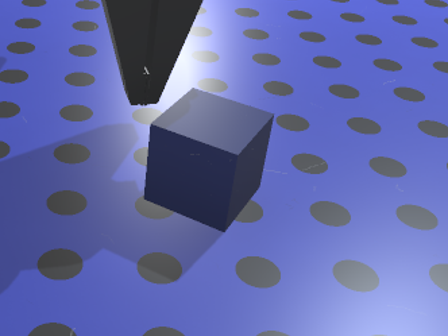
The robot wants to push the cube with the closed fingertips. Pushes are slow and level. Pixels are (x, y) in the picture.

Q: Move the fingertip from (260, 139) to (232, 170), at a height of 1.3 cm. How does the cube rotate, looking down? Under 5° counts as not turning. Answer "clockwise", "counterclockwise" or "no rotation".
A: clockwise
